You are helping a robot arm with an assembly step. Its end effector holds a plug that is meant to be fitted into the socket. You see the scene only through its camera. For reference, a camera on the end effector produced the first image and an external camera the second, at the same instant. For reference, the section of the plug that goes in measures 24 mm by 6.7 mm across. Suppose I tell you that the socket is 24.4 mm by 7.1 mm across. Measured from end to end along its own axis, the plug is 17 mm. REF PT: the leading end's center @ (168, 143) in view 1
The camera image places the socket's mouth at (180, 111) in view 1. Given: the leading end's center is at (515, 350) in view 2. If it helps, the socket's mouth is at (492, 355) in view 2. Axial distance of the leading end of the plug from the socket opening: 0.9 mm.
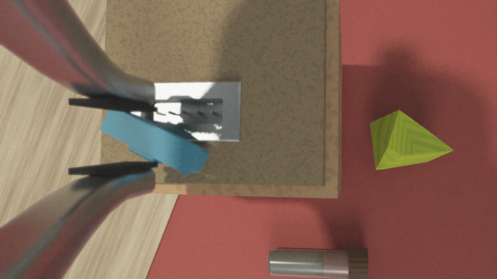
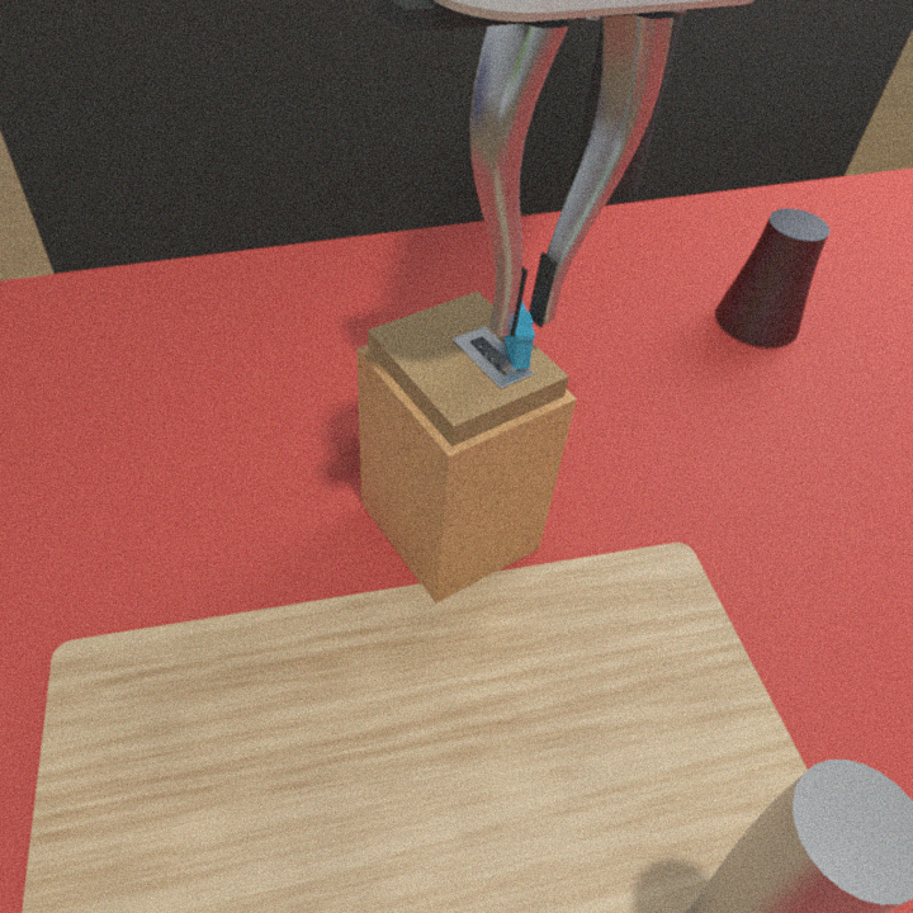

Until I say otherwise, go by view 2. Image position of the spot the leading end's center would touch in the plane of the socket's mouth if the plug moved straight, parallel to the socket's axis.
(515, 352)
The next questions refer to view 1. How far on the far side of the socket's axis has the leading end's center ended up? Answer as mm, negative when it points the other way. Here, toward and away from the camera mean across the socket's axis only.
1
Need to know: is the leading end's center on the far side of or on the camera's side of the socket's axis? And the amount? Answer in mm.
far side, 1 mm
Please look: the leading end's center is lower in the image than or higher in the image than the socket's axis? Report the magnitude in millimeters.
lower, 10 mm
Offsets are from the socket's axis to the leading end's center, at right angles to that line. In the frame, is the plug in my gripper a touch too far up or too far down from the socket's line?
down
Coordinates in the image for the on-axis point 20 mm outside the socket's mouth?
(154, 100)
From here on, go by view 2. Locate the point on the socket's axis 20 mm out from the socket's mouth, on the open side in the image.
(498, 316)
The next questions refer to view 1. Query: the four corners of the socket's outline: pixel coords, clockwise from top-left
(140, 99), (223, 98), (222, 123), (140, 123)
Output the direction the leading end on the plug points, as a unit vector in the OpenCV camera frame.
[0.13, 0.07, 0.99]
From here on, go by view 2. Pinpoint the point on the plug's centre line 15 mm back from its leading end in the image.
(519, 320)
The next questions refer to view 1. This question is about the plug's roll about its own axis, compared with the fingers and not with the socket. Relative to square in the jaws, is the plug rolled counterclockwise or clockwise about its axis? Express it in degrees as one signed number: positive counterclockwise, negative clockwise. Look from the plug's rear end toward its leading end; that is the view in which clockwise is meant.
-26
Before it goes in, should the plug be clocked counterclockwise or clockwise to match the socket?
counterclockwise
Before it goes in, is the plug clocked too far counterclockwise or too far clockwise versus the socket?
clockwise
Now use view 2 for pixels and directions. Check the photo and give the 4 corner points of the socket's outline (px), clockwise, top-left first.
(468, 341), (482, 335), (517, 370), (503, 375)
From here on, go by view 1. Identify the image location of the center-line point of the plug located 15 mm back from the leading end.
(150, 139)
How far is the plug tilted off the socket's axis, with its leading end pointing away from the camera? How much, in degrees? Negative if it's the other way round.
4
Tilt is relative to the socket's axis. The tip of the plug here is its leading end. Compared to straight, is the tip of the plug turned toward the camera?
No
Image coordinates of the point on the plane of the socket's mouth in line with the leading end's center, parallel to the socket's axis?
(169, 143)
